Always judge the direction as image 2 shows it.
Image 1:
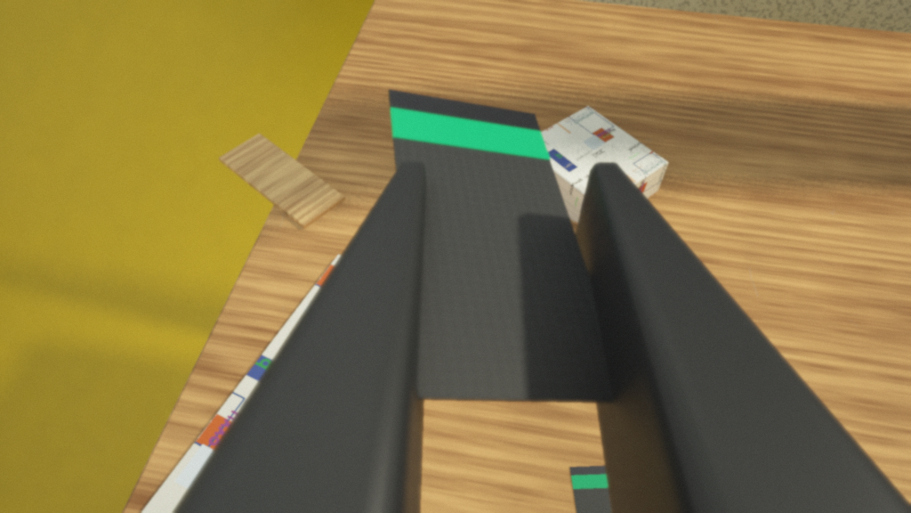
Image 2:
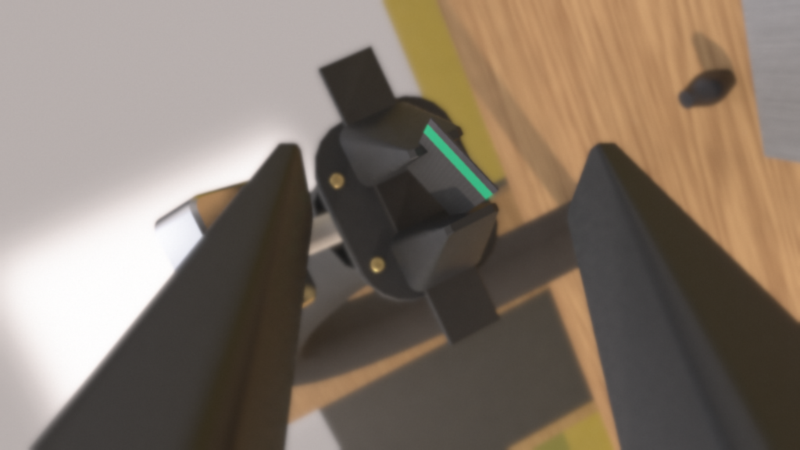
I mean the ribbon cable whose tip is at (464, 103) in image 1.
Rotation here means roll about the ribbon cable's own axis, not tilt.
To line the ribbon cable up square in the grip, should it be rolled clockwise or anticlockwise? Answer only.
Clockwise

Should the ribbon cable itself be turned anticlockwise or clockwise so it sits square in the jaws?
Clockwise
